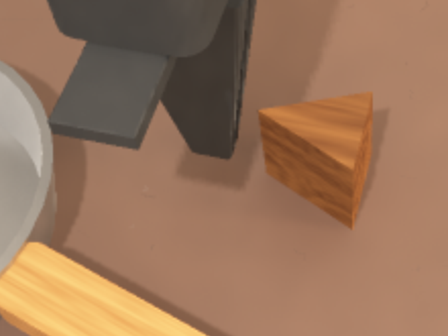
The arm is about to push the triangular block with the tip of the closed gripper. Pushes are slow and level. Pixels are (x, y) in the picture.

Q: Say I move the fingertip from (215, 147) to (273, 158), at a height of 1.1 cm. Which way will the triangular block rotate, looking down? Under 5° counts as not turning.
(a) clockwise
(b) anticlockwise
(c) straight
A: c
